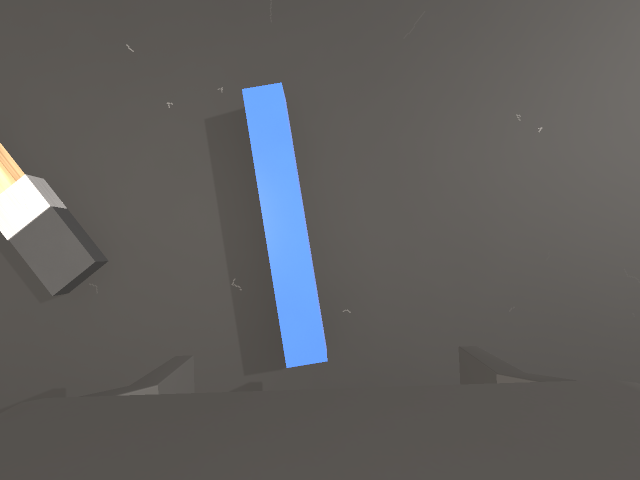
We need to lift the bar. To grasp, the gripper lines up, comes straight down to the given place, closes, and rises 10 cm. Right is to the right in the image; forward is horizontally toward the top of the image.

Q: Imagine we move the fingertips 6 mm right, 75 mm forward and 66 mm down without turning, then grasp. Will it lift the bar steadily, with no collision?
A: Yes

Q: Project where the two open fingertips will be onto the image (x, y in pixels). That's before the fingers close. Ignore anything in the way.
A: [249, 216] and [421, 210]

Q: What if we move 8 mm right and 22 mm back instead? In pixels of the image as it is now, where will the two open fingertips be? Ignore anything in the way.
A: [213, 434] and [480, 425]

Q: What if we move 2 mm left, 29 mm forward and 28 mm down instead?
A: [214, 299] and [430, 291]

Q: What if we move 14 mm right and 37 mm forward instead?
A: [228, 290] and [491, 281]

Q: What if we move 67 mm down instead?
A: [238, 334] and [411, 328]

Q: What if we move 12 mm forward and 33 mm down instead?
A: [220, 330] and [430, 323]

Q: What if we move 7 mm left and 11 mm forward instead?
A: [178, 352] and [443, 343]
